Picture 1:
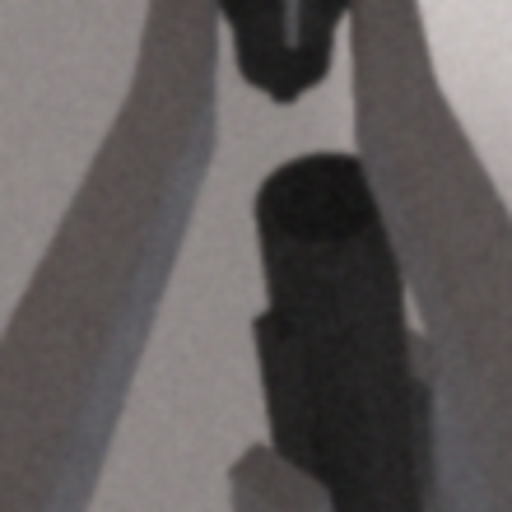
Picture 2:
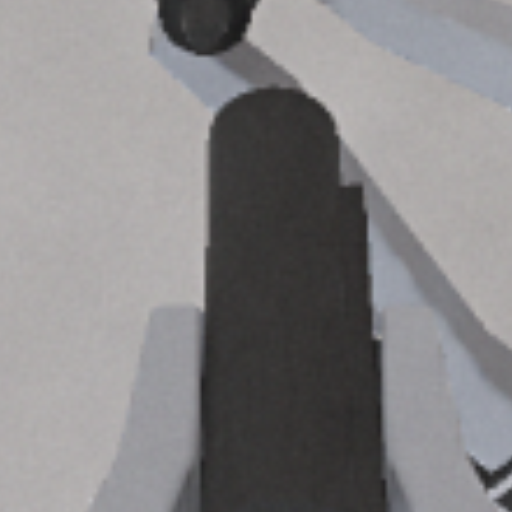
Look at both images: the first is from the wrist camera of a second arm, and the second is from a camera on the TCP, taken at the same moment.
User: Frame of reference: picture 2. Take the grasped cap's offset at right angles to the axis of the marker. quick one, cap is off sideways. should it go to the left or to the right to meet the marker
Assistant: to the left
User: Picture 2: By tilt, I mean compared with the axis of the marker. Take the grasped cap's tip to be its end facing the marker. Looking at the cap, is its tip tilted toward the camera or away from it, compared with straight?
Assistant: toward
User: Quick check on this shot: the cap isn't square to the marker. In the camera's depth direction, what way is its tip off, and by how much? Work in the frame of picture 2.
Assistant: Toward the camera, 7°
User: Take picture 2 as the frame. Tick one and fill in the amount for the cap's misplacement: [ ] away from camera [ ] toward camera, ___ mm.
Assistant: Away from camera, 11.0 mm
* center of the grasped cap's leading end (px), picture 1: (324, 199)
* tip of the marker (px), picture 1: (284, 94)
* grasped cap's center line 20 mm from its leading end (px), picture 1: (341, 336)
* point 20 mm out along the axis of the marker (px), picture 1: (286, 219)
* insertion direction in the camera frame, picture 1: [-0.01, -0.75, -0.66]
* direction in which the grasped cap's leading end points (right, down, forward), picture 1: [-0.10, -0.81, -0.58]
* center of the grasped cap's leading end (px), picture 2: (273, 137)
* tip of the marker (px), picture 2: (203, 38)
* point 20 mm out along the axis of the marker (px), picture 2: (197, 141)
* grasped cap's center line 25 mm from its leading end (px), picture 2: (276, 301)
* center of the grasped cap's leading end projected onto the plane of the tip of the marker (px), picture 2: (273, 132)
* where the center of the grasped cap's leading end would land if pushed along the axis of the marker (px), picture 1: (324, 192)
